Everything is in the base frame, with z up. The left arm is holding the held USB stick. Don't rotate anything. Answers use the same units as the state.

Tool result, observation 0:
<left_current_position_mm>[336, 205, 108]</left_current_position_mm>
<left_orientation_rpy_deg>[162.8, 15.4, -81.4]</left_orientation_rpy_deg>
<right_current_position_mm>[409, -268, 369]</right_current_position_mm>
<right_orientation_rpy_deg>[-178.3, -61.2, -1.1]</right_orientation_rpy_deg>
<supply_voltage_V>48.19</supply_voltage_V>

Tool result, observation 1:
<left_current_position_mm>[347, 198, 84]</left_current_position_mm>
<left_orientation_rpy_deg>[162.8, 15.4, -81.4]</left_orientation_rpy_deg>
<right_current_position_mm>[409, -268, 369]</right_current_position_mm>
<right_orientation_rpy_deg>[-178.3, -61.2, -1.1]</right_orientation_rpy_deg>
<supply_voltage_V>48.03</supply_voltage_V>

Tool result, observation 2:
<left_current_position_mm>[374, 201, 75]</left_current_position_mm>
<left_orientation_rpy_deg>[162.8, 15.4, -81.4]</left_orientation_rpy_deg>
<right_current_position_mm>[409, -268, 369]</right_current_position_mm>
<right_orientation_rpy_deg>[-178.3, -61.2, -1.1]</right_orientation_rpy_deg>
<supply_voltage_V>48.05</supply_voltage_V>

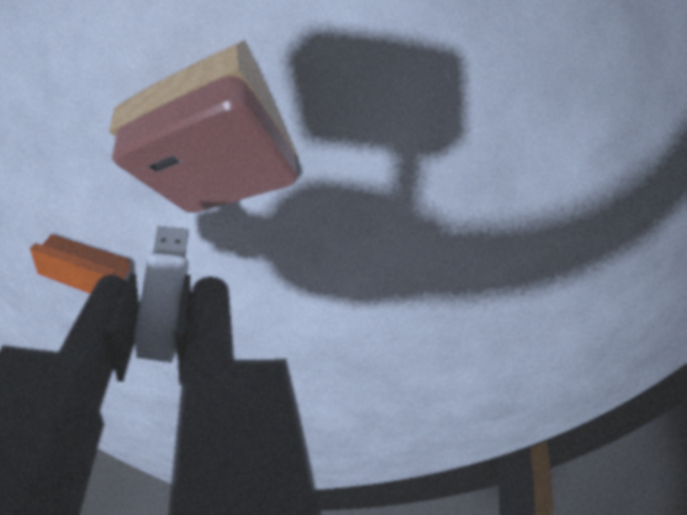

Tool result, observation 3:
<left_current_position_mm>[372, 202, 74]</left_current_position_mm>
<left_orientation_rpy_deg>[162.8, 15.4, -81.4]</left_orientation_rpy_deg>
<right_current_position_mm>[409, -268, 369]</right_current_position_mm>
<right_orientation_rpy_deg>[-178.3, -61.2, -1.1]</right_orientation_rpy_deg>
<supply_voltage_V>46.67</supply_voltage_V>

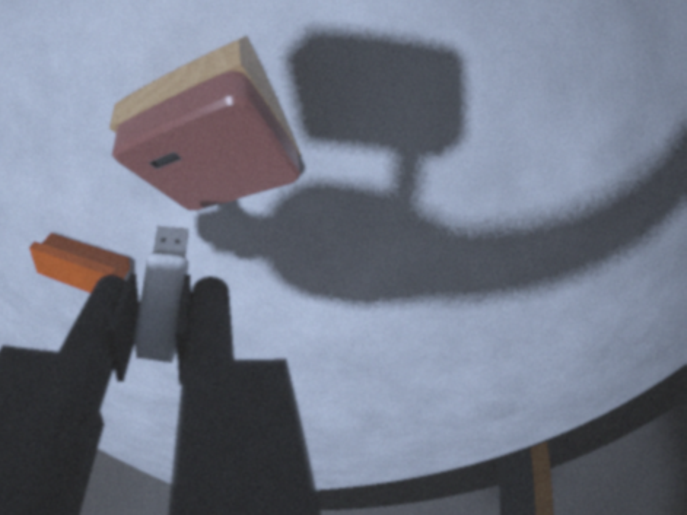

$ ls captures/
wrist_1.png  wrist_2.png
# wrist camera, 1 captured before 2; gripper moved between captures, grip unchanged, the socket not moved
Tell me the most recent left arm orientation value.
[162.8, 15.4, -81.4]
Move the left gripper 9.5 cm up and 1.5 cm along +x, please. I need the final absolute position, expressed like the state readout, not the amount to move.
[387, 202, 169]
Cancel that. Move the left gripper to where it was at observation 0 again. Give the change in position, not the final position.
[-36, 3, 34]
